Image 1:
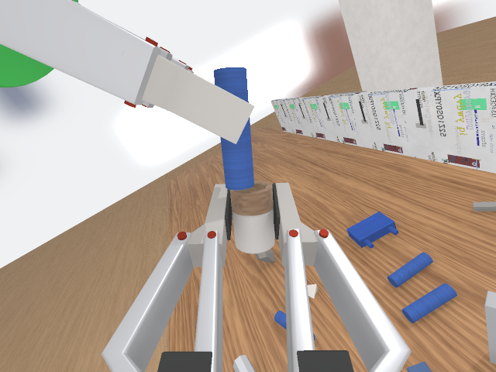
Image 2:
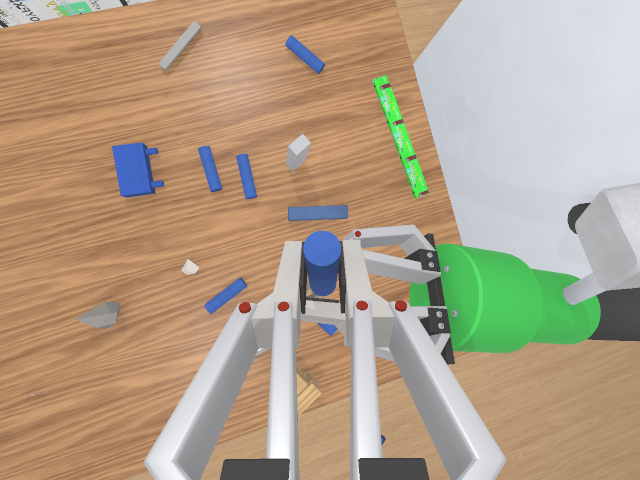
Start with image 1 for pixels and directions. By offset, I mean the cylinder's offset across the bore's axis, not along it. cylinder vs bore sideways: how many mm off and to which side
7 mm, left
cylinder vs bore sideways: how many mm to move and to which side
7 mm, right
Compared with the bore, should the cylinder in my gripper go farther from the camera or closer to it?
It should go farther from the camera.
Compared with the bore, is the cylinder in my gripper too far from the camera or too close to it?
It's too close to the camera.
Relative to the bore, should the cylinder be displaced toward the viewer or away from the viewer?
Away from the viewer
